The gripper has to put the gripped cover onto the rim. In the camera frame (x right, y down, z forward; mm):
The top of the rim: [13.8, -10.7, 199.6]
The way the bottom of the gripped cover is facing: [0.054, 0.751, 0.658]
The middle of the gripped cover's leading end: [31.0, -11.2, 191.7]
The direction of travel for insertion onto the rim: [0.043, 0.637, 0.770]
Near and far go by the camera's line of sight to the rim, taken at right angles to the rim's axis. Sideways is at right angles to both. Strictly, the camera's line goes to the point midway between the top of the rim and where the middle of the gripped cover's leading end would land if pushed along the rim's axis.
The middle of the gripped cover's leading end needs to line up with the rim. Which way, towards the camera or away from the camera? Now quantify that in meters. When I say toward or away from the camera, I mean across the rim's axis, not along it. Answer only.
away, 0.0026 m

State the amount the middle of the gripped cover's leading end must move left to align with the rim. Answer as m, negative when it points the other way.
+0.0179

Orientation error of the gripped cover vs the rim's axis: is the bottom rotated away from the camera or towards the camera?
towards

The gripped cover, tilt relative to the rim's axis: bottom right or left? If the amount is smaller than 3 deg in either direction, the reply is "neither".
neither
